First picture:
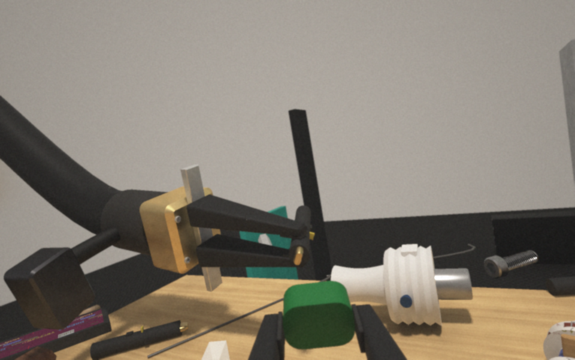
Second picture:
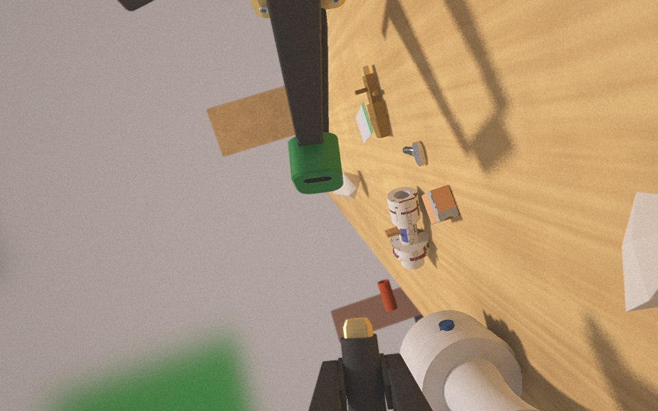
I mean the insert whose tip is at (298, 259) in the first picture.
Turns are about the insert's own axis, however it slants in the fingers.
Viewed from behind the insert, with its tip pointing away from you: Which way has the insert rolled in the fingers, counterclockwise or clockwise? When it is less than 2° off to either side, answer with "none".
Counterclockwise
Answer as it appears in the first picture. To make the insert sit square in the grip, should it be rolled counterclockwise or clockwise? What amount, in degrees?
20.3° counterclockwise
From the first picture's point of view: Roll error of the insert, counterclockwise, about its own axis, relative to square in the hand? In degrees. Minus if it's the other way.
-20.3
